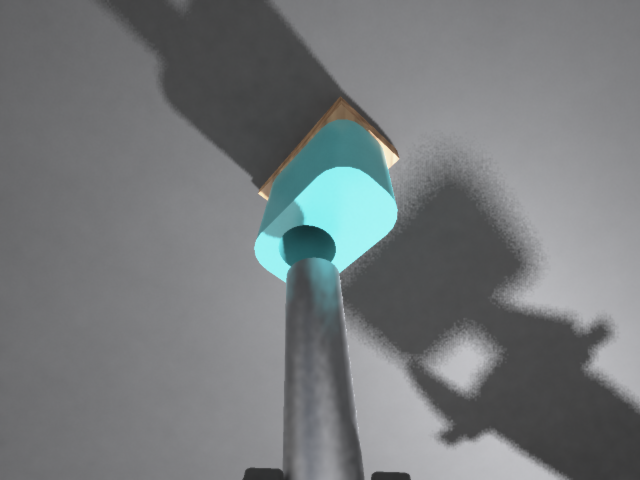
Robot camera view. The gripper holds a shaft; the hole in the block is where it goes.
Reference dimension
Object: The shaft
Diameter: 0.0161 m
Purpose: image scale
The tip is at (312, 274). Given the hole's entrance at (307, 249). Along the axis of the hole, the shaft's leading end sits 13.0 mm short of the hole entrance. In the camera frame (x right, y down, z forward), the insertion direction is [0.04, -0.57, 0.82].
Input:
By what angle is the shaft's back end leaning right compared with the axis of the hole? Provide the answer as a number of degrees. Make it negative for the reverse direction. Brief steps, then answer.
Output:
Tip at (312, 274)
50 mm back along its center line: (321, 442)
If it were straight, that would be at (299, 432)
The difference has a component of 23.1 px right
At about 4.84 px/mm, that's 23.1 / 4.84 = 4.8 mm
Its back end leans asin(4.8 / 50) = 6° that way, so its tip points left
=> 6
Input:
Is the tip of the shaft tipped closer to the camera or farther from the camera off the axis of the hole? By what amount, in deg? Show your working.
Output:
Tip at (312, 274)
50 mm back along its center line: (321, 442)
If it were straight, that would be at (299, 432)
The difference has a component of 9.8 px farther from the camera
At about 2.62 px/mm, that's 9.8 / 2.62 = 3.7 mm
Its back end leans asin(3.7 / 50) = 4° that way, so its tip points closer to the camera
=> 4° closer
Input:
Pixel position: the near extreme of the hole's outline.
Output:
(309, 225)
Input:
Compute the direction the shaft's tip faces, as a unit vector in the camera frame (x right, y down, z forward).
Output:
[-0.05, -0.64, 0.77]
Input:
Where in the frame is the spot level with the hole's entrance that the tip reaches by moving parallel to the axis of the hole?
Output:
(314, 249)
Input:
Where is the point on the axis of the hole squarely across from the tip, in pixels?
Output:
(304, 274)
